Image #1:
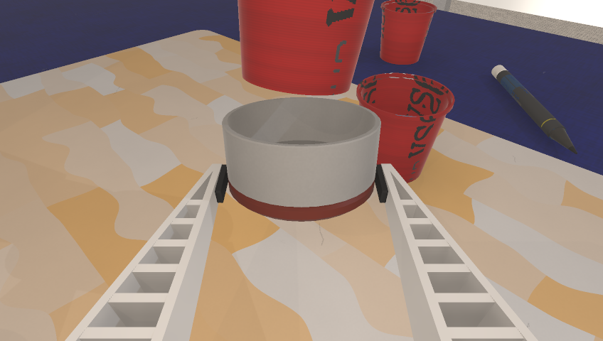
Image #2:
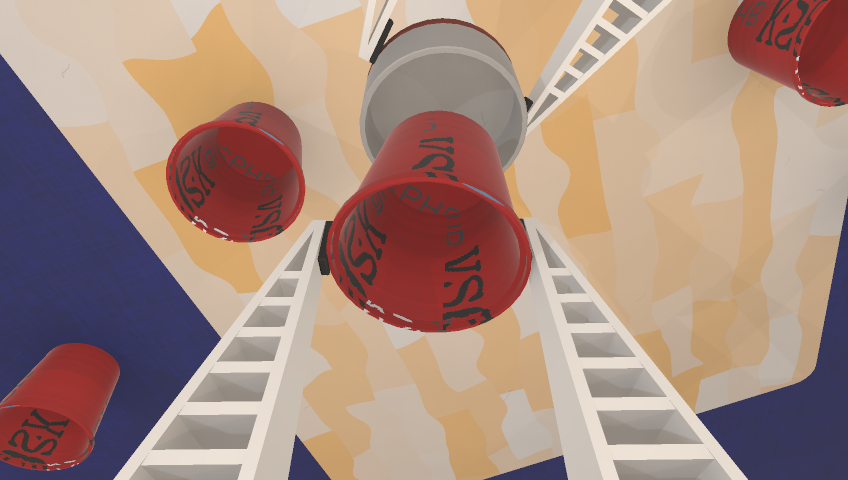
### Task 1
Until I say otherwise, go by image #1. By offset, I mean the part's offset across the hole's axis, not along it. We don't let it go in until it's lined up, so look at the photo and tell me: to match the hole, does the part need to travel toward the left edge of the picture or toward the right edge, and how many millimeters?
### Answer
Toward the right edge, 1.7 mm
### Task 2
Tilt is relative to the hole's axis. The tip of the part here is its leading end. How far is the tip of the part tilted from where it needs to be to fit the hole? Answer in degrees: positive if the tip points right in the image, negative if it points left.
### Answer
-6.7°
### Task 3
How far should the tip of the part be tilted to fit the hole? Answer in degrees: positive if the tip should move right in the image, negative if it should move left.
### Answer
+6.7°
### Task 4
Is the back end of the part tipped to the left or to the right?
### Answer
right
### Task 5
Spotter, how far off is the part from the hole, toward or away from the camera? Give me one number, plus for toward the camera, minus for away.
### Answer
-6.2 mm
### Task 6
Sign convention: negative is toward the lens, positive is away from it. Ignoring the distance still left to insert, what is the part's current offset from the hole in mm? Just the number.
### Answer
6.2
